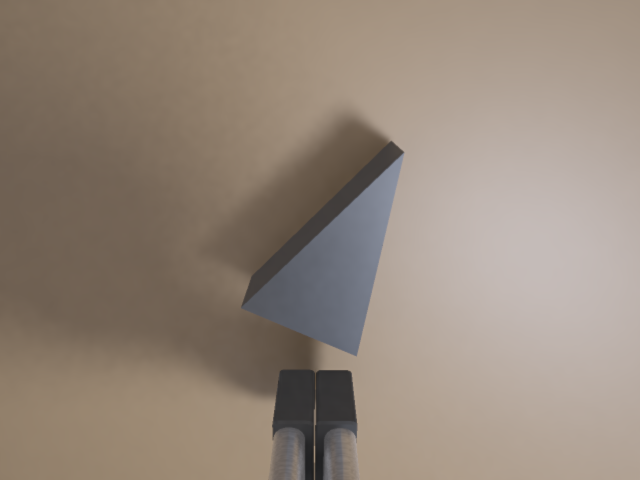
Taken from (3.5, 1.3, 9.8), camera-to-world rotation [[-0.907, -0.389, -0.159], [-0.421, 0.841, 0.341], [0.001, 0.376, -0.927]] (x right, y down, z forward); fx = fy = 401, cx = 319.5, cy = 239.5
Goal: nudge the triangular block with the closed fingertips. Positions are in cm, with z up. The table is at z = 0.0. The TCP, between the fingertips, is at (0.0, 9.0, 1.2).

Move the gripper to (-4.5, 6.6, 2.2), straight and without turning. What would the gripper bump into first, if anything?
Nothing
